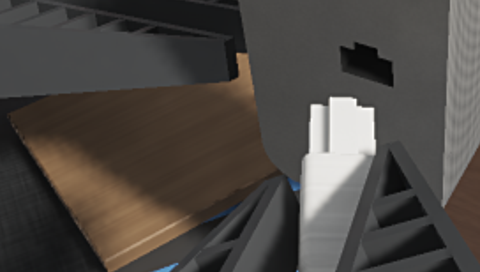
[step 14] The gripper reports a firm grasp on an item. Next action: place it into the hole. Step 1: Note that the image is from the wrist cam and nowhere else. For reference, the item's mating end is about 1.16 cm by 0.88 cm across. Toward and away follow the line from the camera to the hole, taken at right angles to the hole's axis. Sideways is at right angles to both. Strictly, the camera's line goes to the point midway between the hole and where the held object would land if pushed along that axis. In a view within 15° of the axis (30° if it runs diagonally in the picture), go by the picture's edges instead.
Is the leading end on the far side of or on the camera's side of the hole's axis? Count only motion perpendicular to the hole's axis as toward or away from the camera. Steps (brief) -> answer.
Leading end at (341, 117), hole at (366, 66)
Gap along the axis ≈ 17.6 mm
Pushed straight in, it lands at (381, 62)
Its miss has a component of 12.0 px towards the camera
Scale that way ≈ 3.25 px/mm
Offset = 12.0 / 3.25 = 3.7 mm
Answer: camera's side
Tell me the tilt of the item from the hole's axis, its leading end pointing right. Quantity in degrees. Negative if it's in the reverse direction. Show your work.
Leading end at (341, 117)
20 mm back along its center line: (342, 199)
If it were straight, that would be at (287, 190)
The difference has a component of 49.0 px right
At about 5.69 px/mm, that's 49.0 / 5.69 = 8.6 mm
Its back end leans asin(8.6 / 20) = 25° that way, so its leading end points left
Answer: -25
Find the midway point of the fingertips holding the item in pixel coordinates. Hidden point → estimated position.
(342, 185)
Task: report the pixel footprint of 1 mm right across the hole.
4.9
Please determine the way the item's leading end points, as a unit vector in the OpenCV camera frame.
[-0.06, -0.72, 0.69]
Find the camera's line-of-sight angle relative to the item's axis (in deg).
46
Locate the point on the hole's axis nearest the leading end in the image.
(325, 120)
